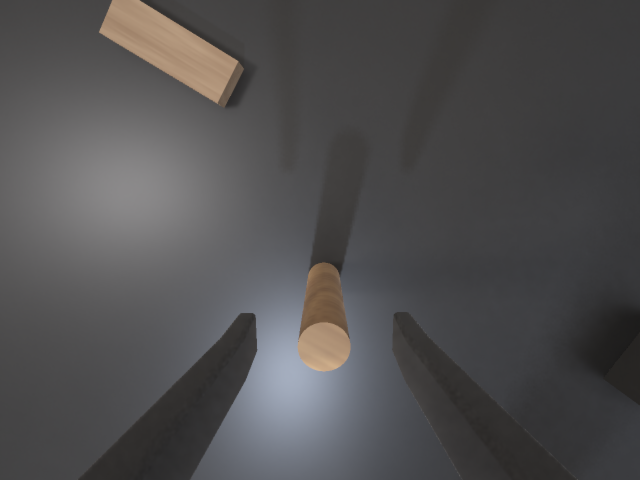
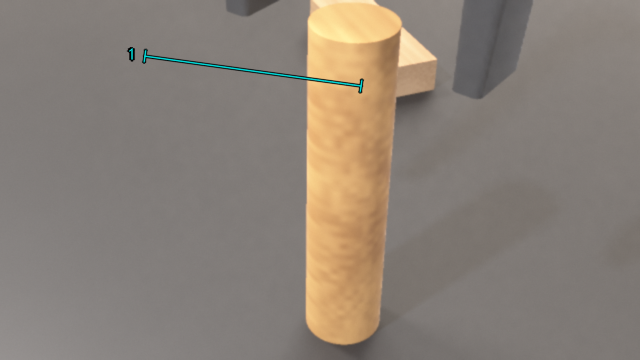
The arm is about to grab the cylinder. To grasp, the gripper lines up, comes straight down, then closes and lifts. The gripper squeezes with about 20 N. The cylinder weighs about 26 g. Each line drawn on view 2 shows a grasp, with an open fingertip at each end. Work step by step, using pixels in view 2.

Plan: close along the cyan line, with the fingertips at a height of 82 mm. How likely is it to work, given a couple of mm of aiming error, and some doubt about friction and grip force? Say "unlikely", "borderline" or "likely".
Open fingertips: [144, 56] and [361, 85]
Way in: a finger hits the cylinder at [357, 31].
Answer: unlikely
